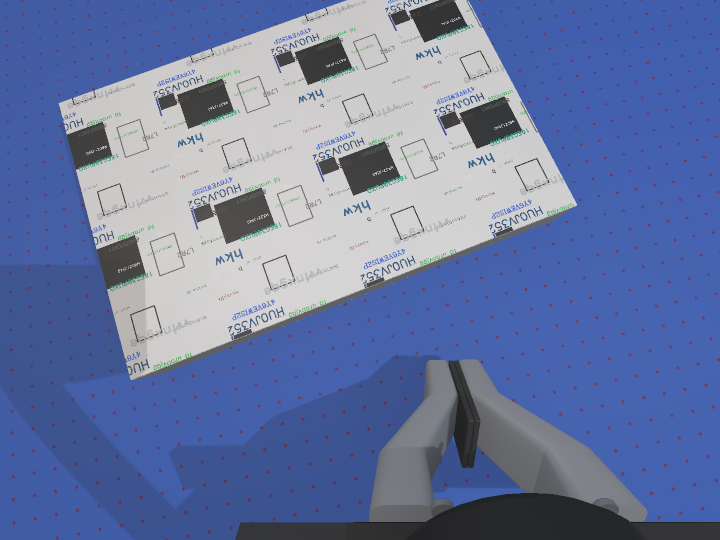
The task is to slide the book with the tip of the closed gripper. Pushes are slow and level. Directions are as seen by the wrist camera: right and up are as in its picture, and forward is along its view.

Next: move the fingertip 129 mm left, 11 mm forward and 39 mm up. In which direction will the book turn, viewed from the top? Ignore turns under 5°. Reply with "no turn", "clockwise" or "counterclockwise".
clockwise
